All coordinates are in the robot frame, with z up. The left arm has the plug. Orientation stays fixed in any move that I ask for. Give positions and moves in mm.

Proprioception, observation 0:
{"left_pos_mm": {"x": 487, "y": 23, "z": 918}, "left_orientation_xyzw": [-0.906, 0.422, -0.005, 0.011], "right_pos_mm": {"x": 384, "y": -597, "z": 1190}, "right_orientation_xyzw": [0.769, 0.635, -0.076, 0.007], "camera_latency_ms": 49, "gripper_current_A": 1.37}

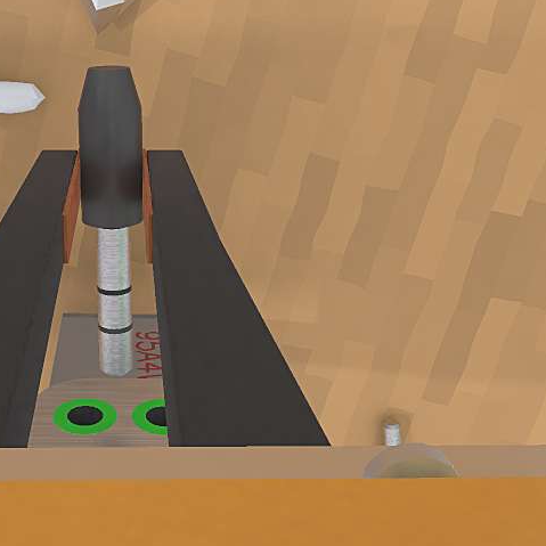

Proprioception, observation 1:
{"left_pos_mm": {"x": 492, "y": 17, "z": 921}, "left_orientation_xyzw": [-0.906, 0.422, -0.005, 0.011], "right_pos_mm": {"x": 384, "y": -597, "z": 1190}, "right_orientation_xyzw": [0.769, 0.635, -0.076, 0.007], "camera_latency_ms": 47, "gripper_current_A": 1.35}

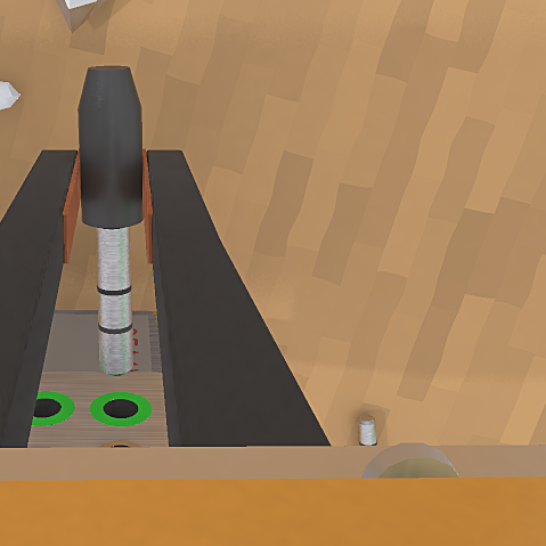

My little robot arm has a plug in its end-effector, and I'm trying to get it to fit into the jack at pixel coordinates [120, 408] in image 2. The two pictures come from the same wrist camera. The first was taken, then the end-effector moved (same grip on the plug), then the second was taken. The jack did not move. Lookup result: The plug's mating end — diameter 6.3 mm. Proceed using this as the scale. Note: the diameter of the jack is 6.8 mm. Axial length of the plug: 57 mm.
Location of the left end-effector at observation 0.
{"x": 487, "y": 23, "z": 918}
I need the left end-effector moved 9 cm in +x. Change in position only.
{"x": 90, "y": 0, "z": 0}
